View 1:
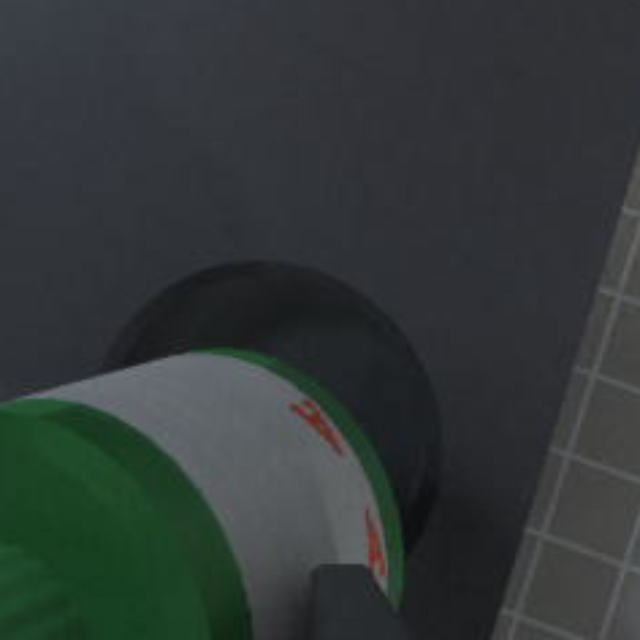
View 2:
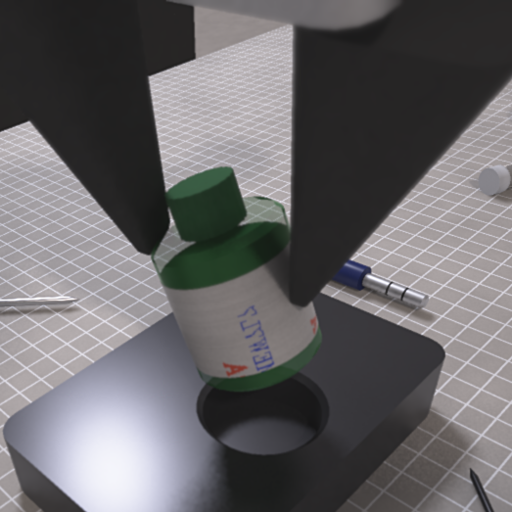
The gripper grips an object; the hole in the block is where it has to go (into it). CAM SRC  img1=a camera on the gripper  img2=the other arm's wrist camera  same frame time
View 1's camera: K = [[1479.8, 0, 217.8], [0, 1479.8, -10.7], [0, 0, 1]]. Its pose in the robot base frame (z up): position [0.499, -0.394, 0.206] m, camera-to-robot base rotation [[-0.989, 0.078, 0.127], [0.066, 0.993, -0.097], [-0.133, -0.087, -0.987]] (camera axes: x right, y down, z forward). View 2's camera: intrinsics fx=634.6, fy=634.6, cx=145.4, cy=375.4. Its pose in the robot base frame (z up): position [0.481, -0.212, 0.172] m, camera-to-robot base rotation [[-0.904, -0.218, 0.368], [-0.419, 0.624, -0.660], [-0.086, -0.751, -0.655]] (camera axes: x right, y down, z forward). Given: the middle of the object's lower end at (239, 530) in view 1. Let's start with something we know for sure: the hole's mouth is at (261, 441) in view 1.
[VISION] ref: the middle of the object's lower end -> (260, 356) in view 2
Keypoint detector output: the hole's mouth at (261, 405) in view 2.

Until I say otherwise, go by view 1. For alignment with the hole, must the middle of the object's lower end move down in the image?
No
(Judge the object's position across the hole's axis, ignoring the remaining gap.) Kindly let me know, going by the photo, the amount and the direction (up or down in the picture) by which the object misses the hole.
Down, 4.0 mm
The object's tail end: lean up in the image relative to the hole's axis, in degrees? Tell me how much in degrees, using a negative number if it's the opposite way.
0
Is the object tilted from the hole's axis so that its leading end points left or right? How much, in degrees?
Right, 20 degrees
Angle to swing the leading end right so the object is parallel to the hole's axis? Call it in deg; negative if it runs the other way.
-20
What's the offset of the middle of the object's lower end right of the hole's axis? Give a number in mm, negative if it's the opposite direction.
0.2
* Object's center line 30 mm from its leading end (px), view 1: (81, 614)
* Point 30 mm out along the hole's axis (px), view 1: (230, 506)
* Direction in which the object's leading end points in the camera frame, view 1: [0.46, 0.08, 0.88]
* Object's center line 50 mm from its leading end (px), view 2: (204, 200)
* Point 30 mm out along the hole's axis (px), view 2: (265, 332)
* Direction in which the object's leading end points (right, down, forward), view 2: [0.37, 0.80, 0.47]
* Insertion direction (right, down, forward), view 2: [0.09, 0.75, 0.65]
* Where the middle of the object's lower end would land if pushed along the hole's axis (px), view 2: (257, 413)
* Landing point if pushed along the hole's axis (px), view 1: (263, 475)
